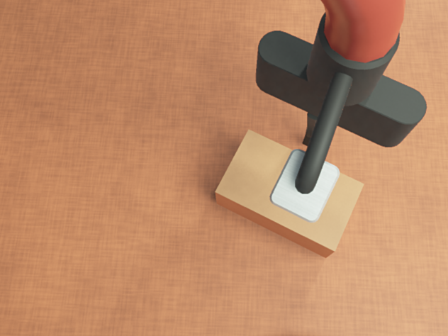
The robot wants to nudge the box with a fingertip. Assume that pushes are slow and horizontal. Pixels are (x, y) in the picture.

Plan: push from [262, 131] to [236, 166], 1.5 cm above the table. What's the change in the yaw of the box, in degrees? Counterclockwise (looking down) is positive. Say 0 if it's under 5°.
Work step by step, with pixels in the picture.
In the picture, it goes mostly down.
The center of mass is at [287, 194].
The push's line passes left of the center of mass.
Pushing down, left of the center of mass, turns it counterclockwise.
Answer: 24
